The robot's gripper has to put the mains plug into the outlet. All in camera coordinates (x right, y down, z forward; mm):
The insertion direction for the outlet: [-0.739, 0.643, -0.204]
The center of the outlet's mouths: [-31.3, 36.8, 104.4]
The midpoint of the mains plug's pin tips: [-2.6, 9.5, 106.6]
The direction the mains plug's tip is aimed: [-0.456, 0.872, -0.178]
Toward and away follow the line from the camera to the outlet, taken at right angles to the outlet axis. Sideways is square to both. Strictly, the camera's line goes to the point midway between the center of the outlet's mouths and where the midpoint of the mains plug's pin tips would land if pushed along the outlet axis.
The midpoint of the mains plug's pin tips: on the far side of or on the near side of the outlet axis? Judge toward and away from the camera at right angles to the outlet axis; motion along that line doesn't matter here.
near side

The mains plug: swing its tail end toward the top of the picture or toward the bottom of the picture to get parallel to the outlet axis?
down

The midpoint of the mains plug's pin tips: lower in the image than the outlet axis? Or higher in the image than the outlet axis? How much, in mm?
higher, 1 mm
